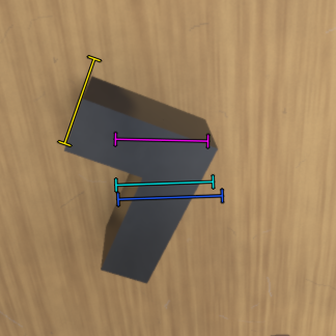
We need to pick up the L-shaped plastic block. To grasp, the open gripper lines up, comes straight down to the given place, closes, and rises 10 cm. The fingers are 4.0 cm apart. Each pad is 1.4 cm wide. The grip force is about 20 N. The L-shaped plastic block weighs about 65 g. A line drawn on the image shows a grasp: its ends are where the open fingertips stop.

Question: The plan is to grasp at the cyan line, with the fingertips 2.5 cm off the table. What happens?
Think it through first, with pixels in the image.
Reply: Open fingertips: (116, 185) and (213, 181)
Way in: clear.
The fingers overlap it by 0.6 cm from their tips.
Width at the pads: 2.9 cm
Once gripped, the pads press on it about 15° from head-on.
Weight: about 65 g
Center of mass: (142, 173), 0.9 cm horizontally from the middle of where it's gripped
The pads can hold that.
Answer: It's held firmly, and lifts cleanly.
